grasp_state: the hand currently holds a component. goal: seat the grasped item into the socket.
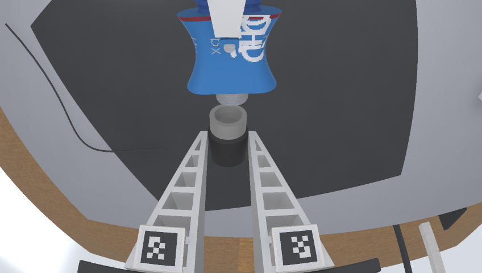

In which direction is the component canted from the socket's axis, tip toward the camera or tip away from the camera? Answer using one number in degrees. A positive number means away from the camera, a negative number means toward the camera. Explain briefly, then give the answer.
If it were straight, the component would be seen about 57° from end-on
It's seen about 56° from end-on
Its back end leans 57 - 56 = 1° toward the camera, so its tip points away from the camera
Answer: 1

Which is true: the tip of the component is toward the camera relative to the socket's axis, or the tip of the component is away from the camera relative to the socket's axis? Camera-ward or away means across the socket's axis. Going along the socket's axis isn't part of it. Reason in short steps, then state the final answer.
Tip at (232, 97), socket at (228, 114)
Gap along the axis ≈ 15.0 mm
Pushed straight in, it lands at (231, 122)
Its miss has a component of 8.4 px toward the camera
Scale that way ≈ 1.24 px/mm
Offset = 8.4 / 1.24 = 6.8 mm
Answer: toward
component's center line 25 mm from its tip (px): (230, 45)
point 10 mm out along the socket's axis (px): (228, 98)
